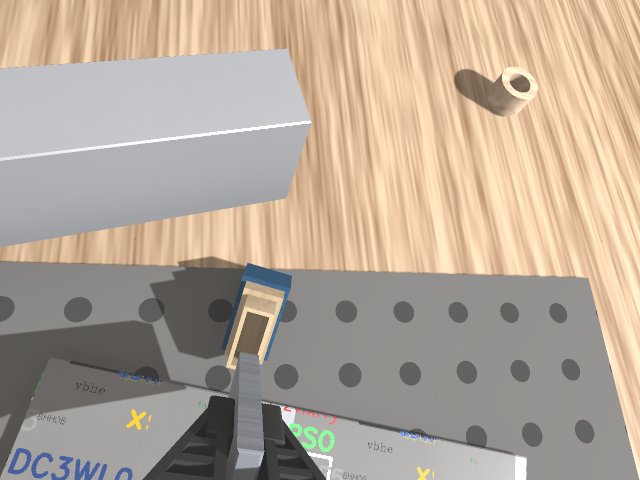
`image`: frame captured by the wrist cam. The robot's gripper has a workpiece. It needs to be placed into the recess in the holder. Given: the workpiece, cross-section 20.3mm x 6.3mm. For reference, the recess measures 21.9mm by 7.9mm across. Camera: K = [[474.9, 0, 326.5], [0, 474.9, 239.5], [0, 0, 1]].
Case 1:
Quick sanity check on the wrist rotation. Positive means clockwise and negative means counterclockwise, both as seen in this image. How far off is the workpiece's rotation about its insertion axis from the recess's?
-2°
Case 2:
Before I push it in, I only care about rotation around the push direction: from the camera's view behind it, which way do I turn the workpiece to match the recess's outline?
Clockwise
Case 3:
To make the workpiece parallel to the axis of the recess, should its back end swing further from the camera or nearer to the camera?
further
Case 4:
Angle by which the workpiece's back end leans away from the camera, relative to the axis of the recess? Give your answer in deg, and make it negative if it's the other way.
-7
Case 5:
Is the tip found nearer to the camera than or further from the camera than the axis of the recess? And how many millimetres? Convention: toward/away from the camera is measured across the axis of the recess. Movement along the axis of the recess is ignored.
further, 7.8 mm
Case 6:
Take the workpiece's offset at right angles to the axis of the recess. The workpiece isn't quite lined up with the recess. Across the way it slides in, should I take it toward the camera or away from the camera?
toward
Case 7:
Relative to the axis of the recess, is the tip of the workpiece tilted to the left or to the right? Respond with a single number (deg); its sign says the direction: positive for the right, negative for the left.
-6
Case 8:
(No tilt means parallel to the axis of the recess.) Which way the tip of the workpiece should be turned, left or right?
It should be turned to the right.
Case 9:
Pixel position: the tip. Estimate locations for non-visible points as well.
[242, 380]
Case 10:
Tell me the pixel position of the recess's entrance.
[249, 341]
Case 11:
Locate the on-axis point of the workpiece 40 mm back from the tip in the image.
[240, 458]
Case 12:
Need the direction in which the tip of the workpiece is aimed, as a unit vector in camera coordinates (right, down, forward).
[-0.16, -0.20, 0.97]
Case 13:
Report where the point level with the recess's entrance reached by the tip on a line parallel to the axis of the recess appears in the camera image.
[246, 360]
